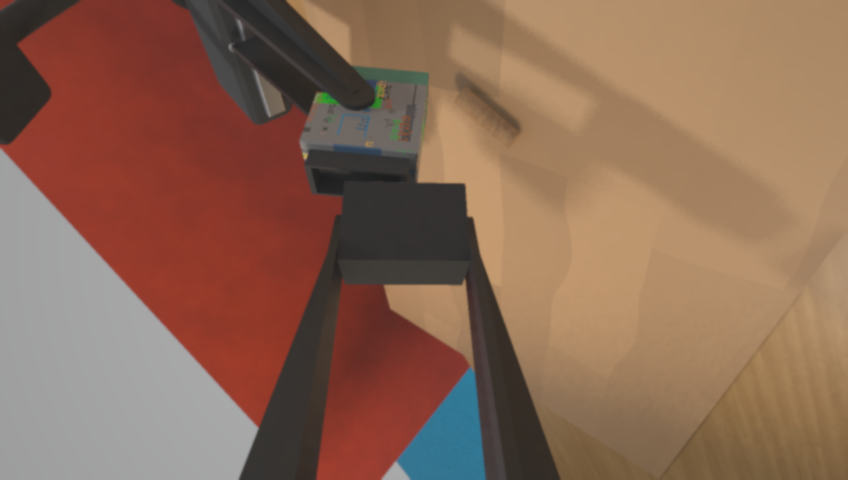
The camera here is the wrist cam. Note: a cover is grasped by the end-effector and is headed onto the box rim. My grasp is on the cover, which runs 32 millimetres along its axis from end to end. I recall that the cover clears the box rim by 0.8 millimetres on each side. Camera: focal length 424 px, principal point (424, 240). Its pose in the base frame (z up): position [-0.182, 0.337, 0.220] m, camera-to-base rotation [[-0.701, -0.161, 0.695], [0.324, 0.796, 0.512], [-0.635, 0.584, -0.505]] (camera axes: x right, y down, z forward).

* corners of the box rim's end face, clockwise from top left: (303, 165), (406, 174), (406, 203), (311, 194)
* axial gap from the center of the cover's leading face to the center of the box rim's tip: 0.0038 m
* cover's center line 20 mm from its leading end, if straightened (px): (399, 240)
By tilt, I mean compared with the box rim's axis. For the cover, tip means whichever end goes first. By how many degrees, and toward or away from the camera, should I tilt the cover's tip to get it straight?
5 degrees, away from the camera.
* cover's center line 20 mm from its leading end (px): (404, 243)
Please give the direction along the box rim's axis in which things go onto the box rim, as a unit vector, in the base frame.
[0.46, -0.34, -0.82]
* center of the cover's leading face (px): (405, 198)
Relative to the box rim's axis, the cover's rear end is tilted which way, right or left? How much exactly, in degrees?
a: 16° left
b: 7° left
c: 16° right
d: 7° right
d
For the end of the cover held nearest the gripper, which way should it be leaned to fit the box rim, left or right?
left
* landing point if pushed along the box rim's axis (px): (406, 190)
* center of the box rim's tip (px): (357, 184)
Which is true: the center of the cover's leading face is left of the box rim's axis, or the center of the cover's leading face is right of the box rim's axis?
right
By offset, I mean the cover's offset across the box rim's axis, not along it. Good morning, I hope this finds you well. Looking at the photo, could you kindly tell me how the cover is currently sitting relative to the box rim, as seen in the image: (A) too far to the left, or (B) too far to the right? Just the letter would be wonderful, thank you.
B
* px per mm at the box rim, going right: 2.6
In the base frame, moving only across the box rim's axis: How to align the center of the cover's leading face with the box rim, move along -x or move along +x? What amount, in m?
0.0137 m +x
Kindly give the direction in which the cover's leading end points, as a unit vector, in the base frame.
[0.47, -0.47, -0.74]
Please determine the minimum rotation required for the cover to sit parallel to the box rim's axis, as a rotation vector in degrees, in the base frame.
[8, 2, 3]
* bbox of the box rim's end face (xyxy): [303, 165, 406, 203]
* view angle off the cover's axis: 57°
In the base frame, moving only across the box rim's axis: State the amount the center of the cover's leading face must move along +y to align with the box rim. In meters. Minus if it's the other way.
-0.0084
